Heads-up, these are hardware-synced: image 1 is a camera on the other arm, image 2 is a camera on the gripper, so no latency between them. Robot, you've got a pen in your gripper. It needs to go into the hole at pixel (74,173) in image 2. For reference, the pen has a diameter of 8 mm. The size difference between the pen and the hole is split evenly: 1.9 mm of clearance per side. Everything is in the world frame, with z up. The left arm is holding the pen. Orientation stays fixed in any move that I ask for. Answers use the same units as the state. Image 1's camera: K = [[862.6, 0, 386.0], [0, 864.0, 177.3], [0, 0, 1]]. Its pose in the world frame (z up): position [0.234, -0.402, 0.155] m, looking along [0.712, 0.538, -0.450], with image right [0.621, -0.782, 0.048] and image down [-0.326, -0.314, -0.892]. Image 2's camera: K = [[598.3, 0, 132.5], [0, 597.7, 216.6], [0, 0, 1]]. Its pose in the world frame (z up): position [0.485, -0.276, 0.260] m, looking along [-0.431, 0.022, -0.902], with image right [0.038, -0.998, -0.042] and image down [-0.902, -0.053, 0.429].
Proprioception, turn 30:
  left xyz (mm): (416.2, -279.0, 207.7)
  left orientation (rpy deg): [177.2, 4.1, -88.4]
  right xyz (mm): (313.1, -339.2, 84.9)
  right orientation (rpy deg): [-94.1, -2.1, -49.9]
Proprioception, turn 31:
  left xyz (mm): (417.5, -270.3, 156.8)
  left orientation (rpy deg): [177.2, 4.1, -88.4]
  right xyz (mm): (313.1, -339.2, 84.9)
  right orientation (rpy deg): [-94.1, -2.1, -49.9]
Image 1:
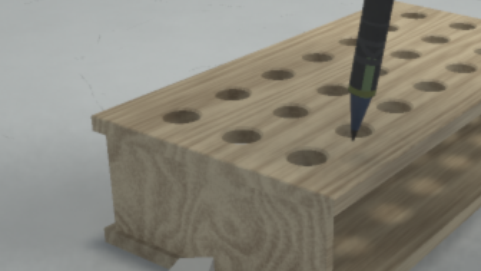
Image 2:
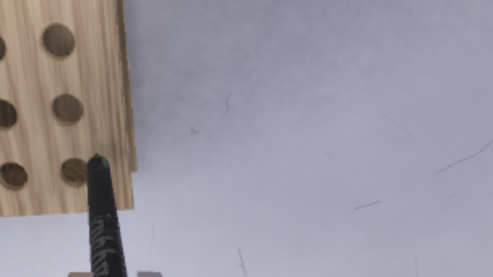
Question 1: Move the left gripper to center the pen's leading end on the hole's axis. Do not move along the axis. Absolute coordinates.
(407.5, -261.6, 156.8)

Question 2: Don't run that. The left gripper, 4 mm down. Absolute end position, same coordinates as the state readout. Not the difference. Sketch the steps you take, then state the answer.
Now at (417.5, -270.3, 156.8)
Move by (0.0, 0.0, -4.0)
x: 417.5 + 0.0 = 417.5
y: -270.3 + 0.0 = -270.3
z: 156.8 - 4.0 = 152.8
=> (417.5, -270.3, 152.8)
